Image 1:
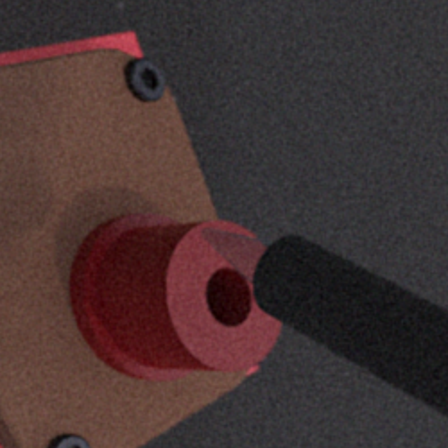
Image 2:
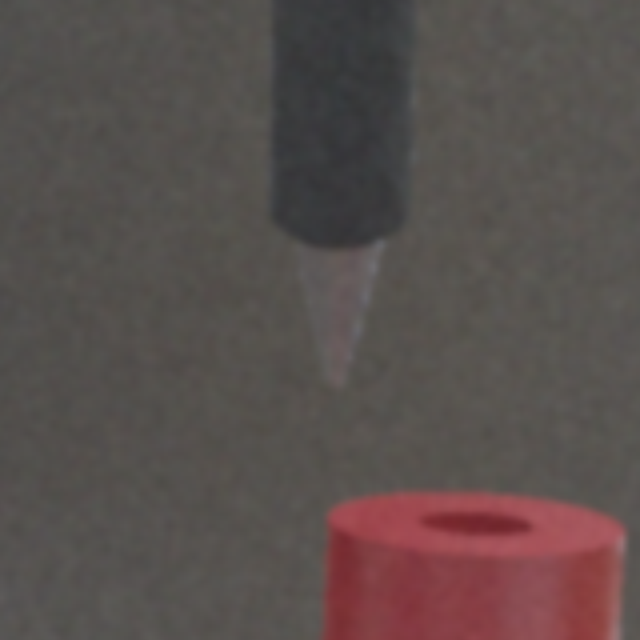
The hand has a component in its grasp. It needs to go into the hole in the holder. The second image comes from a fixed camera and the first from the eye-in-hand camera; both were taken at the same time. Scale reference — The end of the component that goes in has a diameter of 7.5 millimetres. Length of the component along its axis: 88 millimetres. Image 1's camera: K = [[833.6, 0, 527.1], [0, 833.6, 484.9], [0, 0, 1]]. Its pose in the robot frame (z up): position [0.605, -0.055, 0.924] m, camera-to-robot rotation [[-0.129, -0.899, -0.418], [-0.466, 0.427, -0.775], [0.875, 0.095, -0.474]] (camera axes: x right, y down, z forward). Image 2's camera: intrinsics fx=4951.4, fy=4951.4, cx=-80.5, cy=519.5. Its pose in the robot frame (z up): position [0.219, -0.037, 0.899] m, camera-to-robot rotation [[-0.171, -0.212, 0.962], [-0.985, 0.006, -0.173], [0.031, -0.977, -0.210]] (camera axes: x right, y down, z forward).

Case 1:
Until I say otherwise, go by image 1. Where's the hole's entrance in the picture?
(229, 297)

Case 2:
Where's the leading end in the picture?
(205, 232)

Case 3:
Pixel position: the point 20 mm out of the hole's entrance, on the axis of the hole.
(327, 295)

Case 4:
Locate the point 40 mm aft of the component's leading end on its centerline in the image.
(425, 351)

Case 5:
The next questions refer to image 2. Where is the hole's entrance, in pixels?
(476, 523)

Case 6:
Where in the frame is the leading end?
(335, 383)

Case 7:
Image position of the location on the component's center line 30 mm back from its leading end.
(343, 51)

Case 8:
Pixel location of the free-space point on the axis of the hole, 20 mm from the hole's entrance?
(490, 270)

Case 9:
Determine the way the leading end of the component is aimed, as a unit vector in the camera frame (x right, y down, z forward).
[0.03, 0.82, 0.57]

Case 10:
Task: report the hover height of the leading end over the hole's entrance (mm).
9 mm

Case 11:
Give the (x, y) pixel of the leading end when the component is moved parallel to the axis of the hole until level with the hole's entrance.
(329, 494)

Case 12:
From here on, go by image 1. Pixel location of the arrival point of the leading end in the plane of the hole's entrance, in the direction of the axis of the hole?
(161, 235)

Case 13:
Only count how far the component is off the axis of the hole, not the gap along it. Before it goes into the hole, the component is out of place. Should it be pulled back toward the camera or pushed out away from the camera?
Pushed out
